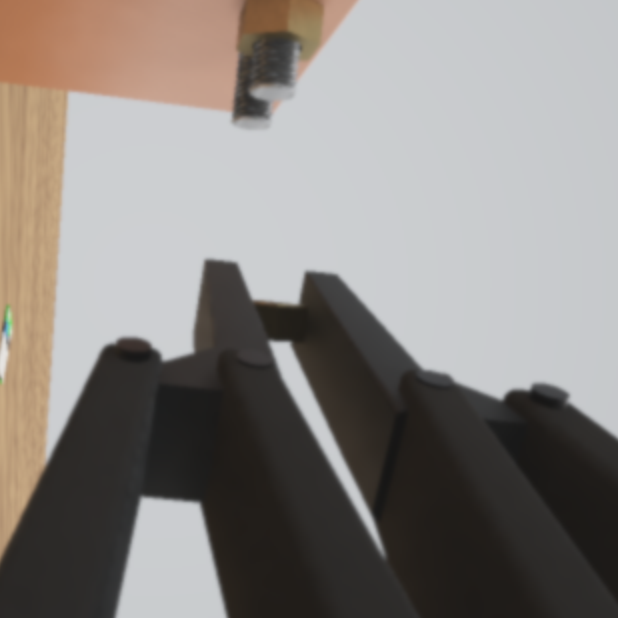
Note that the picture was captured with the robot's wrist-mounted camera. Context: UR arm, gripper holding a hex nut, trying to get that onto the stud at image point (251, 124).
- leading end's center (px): (270,301)
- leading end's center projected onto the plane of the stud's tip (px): (287,128)
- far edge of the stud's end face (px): (251,130)
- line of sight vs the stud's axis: 74°

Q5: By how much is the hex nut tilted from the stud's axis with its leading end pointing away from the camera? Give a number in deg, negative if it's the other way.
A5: -5

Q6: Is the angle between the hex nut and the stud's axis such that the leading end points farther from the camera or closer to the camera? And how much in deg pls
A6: 5° closer

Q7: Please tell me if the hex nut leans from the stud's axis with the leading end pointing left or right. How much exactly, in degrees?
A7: 0°

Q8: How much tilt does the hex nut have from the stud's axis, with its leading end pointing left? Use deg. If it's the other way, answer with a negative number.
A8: 0
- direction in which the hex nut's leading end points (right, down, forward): [0.10, -0.99, -0.02]
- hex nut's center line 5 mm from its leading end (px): (267,328)

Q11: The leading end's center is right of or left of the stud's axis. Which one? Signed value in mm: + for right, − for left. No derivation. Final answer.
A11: 7.0
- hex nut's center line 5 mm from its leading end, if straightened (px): (267,328)
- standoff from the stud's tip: 33.3 mm
